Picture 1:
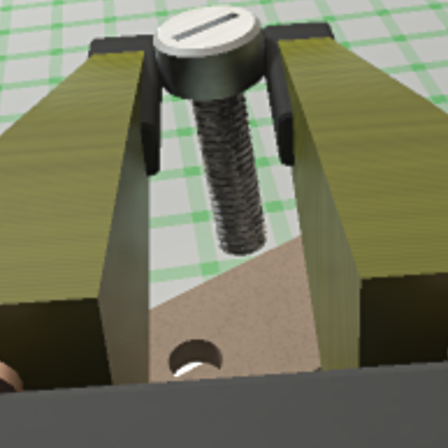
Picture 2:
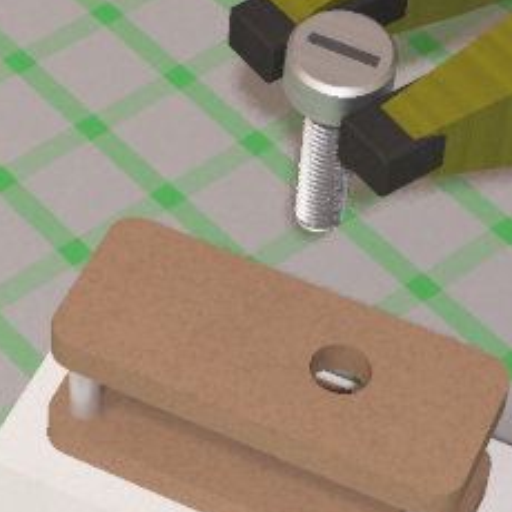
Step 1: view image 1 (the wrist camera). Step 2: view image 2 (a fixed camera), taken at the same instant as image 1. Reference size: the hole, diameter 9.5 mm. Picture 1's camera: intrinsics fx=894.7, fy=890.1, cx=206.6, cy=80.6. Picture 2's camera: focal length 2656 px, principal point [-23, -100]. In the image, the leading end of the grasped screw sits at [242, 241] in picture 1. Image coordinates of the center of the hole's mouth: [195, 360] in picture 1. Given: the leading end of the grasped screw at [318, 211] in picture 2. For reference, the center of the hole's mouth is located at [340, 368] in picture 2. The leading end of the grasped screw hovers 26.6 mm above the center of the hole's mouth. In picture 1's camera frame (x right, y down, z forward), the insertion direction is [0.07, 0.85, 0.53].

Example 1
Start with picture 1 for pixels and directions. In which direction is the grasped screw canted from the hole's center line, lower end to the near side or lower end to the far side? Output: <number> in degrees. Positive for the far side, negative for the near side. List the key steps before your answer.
If it were straight, the grasped screw would be seen about 48° from end-on
It's seen about 52° from end-on
Its top leans 52 - 48 = 4° to the far side, so its lower end points to the near side
Answer: -4
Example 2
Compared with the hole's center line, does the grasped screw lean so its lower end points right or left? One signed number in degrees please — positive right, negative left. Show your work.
Lower end at [242, 241]
30 mm back along its center line: [214, 76]
If it were straight, that would be at [233, 81]
The difference has a component of 17.7 px left
At about 7.07 px/mm, that's 17.7 / 7.07 = 2.5 mm
Its top leans asin(2.5 / 30) = 5° that way, so its lower end points right
Answer: 5
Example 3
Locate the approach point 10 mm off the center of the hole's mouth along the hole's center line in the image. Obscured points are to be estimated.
[191, 319]
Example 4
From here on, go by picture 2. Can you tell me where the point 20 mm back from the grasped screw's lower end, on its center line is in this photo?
[330, 129]
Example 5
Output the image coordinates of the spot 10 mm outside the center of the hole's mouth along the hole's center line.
[347, 326]
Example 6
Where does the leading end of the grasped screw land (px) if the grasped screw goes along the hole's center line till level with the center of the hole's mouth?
[301, 327]
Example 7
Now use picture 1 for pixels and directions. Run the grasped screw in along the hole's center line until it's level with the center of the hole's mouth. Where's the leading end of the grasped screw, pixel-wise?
[249, 355]
